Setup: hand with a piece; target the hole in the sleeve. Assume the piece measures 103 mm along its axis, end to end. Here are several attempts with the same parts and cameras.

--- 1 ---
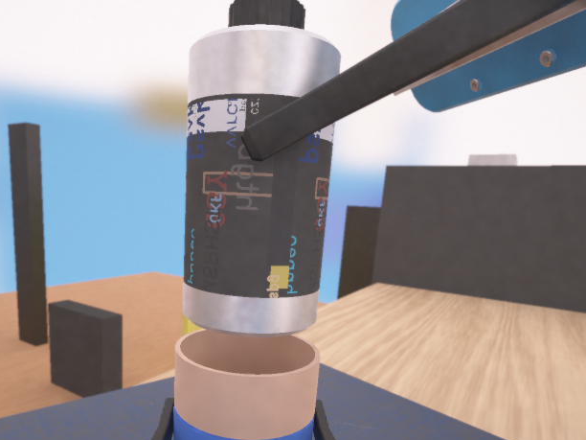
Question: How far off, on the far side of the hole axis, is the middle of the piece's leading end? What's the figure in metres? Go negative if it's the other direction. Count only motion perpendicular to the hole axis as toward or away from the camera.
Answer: 0.000
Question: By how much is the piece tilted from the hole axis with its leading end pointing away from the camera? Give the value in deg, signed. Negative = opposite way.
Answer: 0
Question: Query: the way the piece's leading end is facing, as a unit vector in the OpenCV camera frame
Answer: [-0.05, 0.97, 0.22]

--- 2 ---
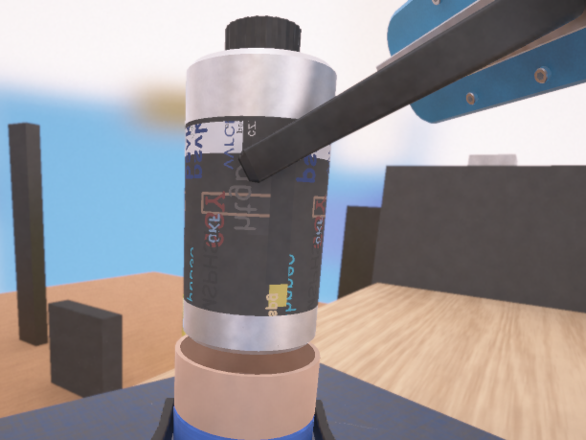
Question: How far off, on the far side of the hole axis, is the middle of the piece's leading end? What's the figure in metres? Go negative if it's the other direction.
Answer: 0.000
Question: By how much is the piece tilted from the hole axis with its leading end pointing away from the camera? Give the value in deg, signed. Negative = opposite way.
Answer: 0
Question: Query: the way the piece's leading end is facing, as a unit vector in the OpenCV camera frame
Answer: [-0.04, 0.97, 0.22]
